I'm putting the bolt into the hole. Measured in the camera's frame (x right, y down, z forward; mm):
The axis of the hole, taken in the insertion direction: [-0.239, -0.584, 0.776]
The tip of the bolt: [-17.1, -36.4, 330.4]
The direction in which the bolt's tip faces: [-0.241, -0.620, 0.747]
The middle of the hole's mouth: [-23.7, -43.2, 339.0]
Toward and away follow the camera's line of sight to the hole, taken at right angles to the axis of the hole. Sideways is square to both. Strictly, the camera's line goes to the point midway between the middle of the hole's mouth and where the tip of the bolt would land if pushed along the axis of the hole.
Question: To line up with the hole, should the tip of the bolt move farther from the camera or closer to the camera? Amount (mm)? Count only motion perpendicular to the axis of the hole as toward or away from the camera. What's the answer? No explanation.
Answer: Closer, 1.4 mm
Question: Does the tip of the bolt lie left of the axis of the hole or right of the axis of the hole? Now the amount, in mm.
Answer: Right, 3.6 mm
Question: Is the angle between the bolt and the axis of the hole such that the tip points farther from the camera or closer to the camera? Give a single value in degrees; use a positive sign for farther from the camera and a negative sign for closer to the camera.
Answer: -3
